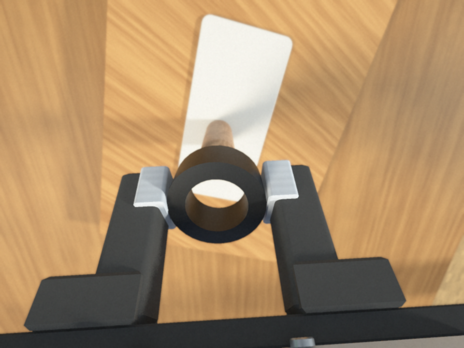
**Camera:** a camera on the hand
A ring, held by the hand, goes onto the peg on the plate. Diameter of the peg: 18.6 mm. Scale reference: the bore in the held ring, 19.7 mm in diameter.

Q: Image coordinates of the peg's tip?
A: [217, 158]

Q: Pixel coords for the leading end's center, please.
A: [218, 185]

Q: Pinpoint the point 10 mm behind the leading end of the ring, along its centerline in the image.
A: [217, 201]

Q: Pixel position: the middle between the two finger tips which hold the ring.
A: [217, 179]

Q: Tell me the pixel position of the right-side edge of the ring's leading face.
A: [261, 187]

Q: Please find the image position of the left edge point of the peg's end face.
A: [202, 157]

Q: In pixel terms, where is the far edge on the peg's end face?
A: [217, 172]

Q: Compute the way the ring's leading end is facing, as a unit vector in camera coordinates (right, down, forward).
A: [-0.01, -0.48, 0.88]

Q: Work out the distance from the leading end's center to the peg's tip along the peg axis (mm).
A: 33 mm

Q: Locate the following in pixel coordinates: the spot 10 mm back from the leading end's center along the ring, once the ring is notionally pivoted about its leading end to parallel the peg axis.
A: [218, 198]

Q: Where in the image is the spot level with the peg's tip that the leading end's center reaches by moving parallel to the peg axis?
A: [219, 156]

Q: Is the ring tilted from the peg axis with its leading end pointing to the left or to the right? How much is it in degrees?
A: right, 1°

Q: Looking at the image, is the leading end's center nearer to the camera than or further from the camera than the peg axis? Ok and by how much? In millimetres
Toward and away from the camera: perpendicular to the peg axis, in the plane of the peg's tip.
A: nearer, 1 mm

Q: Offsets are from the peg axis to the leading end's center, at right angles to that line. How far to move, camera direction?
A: 1 mm away from the camera.
